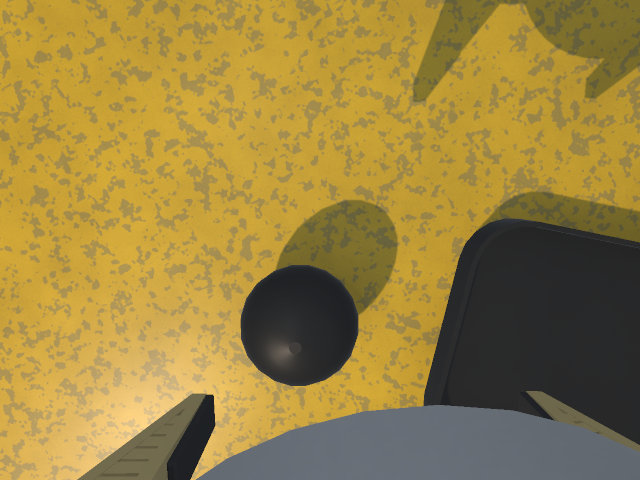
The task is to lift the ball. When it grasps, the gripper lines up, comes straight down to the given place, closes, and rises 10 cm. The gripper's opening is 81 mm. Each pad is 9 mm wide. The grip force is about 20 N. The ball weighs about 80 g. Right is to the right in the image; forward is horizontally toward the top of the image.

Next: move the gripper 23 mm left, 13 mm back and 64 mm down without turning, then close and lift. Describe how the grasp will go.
The fingers miss it, and close on air.

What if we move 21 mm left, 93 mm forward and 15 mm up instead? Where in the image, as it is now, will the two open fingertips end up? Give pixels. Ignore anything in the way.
(69, 13) and (480, 4)

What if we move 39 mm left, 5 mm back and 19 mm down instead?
(111, 388) and (362, 386)
